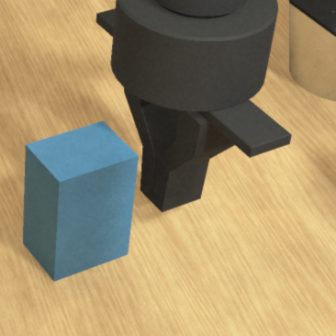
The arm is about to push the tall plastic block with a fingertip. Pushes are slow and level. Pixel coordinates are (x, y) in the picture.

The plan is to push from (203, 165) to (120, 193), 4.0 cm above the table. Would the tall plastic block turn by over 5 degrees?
Yes.
